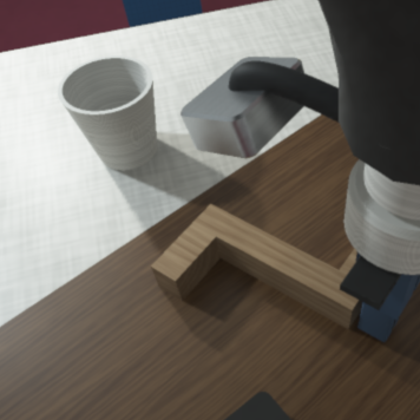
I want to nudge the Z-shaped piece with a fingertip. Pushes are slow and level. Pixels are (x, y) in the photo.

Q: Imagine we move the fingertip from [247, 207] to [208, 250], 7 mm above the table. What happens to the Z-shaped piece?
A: It slides, and turns counterclockwise by about 20° (seen from above).
